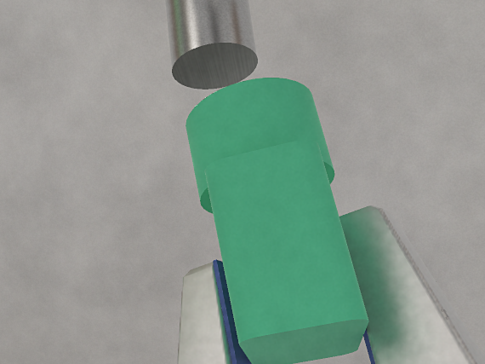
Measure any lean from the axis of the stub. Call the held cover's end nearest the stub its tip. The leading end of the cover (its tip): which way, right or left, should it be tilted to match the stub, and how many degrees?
Right, 5°

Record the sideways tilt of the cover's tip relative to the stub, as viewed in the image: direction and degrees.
Left, 5°

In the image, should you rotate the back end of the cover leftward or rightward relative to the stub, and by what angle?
Leftward, 5°

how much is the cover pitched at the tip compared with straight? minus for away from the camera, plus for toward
-3°

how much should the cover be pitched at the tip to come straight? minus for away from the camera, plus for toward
+3°

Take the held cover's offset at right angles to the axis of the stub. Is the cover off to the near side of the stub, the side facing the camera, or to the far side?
near

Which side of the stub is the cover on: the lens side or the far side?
the lens side

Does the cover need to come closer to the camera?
No.

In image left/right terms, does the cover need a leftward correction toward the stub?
Yes

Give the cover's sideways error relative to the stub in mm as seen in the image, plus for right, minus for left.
+4.1 mm

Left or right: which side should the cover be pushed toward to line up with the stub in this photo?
left
